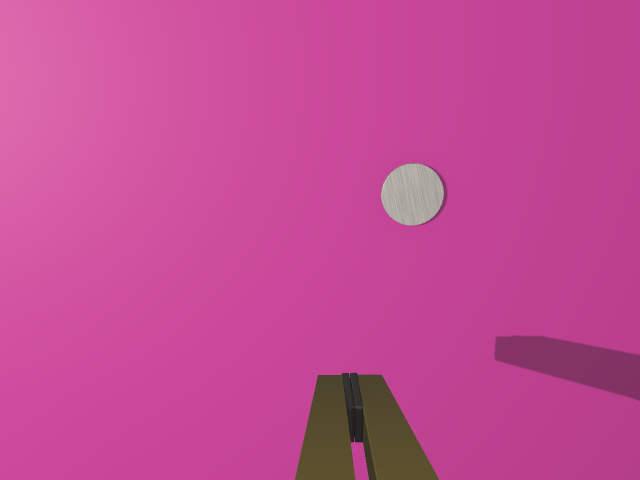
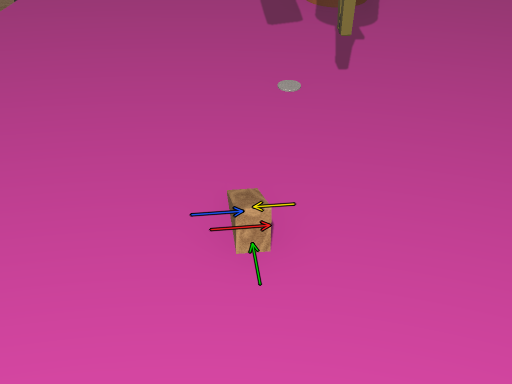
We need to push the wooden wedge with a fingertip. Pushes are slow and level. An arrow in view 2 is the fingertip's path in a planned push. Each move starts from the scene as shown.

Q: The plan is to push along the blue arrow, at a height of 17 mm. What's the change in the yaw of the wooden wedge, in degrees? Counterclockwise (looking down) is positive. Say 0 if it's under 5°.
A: 0

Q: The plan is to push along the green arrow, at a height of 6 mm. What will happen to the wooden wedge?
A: It slides along with almost no turn.
